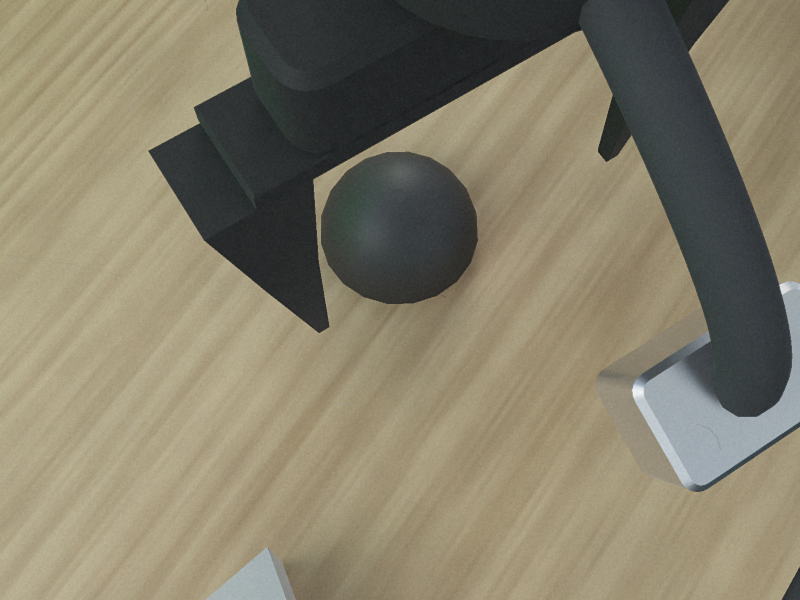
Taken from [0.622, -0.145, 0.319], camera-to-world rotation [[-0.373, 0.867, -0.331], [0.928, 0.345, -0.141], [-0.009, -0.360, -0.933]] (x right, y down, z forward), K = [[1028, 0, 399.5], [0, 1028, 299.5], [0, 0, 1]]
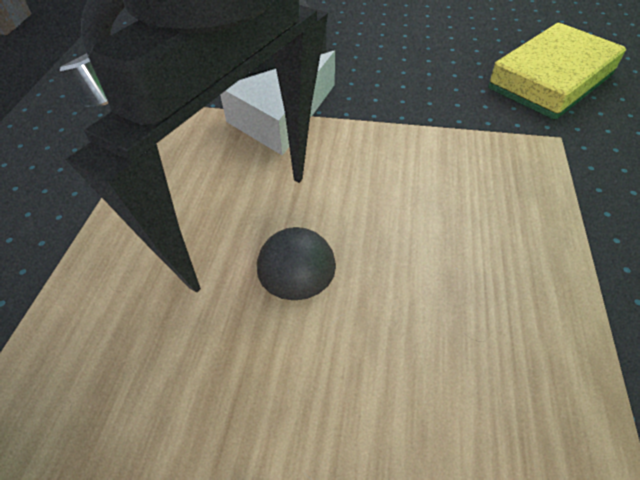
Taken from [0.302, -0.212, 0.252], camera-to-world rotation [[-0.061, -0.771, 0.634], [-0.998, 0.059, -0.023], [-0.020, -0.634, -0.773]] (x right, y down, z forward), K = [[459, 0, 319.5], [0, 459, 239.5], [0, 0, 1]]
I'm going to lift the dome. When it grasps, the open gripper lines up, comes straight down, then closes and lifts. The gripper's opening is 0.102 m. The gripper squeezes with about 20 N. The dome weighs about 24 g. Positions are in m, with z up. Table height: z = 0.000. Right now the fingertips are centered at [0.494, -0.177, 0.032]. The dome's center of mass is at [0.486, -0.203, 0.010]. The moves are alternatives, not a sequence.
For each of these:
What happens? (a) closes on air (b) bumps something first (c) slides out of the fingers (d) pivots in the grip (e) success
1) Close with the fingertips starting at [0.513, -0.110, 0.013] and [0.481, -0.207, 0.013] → b
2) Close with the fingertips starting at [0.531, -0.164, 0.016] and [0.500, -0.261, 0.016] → a
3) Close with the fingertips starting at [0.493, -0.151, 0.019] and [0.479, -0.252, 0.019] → c
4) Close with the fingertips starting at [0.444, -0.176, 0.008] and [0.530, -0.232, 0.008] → e
